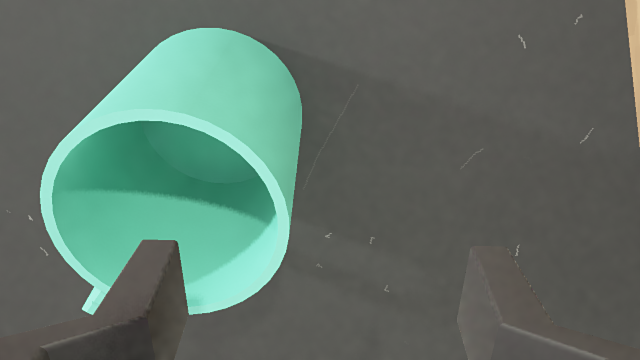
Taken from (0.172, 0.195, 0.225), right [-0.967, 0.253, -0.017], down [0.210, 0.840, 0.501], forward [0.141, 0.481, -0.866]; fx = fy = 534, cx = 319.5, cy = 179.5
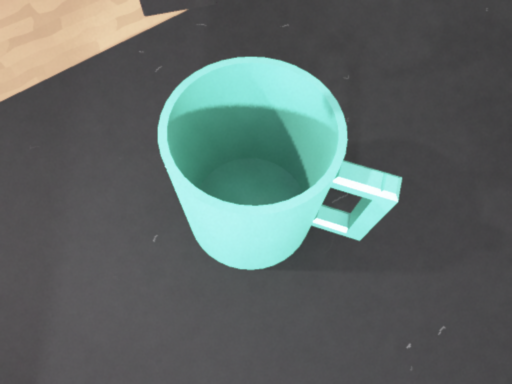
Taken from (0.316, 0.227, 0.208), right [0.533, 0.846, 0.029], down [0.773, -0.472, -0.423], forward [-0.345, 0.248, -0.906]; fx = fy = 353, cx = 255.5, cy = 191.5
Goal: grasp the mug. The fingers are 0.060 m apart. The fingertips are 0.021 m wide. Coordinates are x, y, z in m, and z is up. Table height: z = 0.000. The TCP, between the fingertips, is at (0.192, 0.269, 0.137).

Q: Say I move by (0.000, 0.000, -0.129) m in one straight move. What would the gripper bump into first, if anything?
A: The mug

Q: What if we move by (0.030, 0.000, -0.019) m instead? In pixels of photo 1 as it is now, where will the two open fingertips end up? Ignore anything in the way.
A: (92, 252) and (329, 256)
